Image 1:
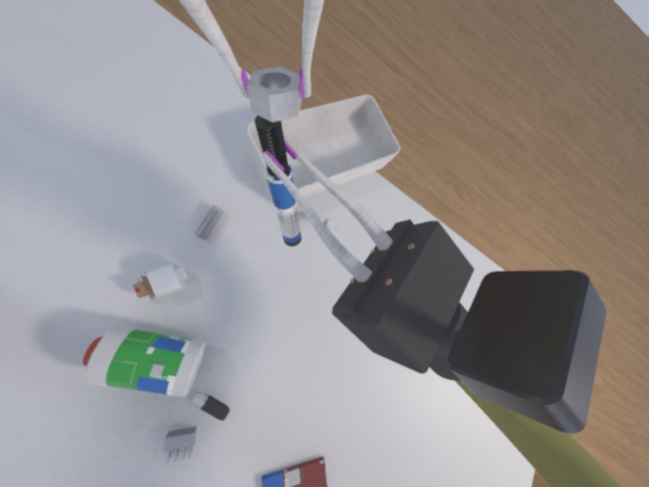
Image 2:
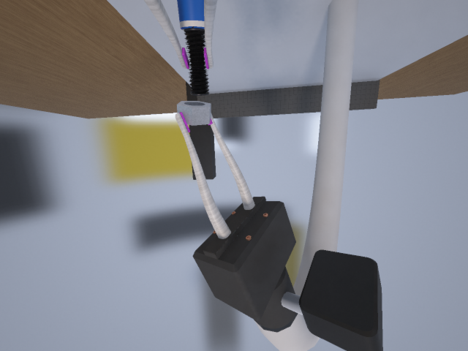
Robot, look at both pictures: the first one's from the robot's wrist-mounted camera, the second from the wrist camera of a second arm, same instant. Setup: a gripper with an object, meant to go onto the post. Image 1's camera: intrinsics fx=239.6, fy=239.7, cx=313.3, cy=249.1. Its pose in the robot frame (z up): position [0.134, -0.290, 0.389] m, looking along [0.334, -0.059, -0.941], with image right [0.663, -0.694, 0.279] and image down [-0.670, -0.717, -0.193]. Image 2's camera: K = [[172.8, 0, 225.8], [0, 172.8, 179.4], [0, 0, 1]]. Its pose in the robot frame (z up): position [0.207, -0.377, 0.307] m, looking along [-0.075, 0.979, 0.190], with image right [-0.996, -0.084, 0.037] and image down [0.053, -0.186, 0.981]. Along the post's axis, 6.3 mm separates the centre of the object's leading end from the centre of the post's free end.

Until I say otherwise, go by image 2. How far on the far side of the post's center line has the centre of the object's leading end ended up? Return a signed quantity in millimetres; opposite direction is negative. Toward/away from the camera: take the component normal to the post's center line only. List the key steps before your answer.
Image 2: leading end at (194, 103), post at (200, 94)
Image 1: leading end at (277, 107), post at (267, 118)
Let g be the gap along the axis, d the offset away from image 2's camera, and s the offset to the right in image 2
s ≈ -5.0 mm
In image 2 it looks 6.9 mm out along the axis: 0.99 g - 0.15 d = 6.9
In image 1 it looks 4.7 mm out along the axis: 0.84 g + 0.45 d - 0.29 s = 4.7
Solving: g = 6.3 mm, d = -4.5 mm
=> -4.5

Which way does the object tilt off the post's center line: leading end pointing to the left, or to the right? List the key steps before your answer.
Leading end at (194, 103)
10 mm back along its center line: (195, 116)
If it were straight, that would be at (195, 116)
The difference has a component of 0.9 px to the left
At about 1.19 px/mm, that's 0.9 / 1.19 = 0.8 mm
Its back end leans asin(0.8 / 10) = 5° that way, so its leading end points to the right
=> Right

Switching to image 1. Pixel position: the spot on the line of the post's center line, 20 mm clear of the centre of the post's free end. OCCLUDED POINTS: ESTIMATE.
(259, 81)

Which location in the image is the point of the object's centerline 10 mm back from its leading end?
(275, 87)

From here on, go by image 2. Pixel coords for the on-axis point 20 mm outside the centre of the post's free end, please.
(202, 119)

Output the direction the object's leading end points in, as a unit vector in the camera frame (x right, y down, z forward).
[0.07, -0.84, -0.54]

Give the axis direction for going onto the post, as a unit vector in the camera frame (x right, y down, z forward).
[0.00, -0.82, -0.57]

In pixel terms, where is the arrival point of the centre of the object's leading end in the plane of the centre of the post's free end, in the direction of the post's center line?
(193, 95)

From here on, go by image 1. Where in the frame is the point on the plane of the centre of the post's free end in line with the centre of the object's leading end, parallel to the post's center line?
(278, 117)
